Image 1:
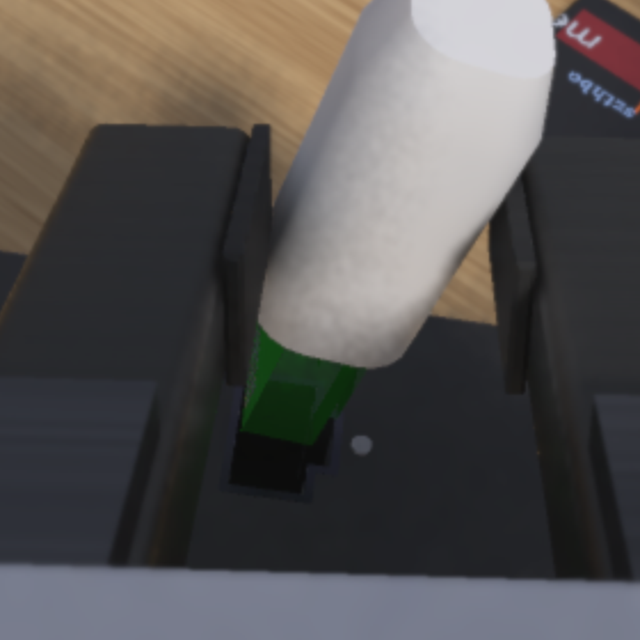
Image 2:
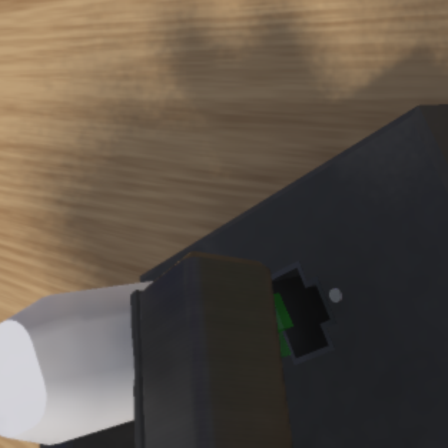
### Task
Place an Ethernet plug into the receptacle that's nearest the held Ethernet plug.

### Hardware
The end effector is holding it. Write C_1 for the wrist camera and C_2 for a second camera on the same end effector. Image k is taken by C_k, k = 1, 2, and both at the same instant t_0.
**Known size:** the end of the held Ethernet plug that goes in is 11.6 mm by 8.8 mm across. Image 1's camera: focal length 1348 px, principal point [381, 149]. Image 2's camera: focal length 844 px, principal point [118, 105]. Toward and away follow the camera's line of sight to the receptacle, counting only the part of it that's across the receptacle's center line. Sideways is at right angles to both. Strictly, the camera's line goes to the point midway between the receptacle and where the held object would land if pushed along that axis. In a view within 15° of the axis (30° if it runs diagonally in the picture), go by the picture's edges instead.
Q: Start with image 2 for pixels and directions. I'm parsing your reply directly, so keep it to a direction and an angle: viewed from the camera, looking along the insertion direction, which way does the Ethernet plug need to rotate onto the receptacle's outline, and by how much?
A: clockwise 2°
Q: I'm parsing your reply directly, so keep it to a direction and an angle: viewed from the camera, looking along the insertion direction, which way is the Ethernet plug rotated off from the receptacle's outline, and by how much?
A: counterclockwise 2°
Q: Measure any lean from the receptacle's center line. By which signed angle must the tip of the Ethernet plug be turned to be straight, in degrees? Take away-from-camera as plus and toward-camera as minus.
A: -11°
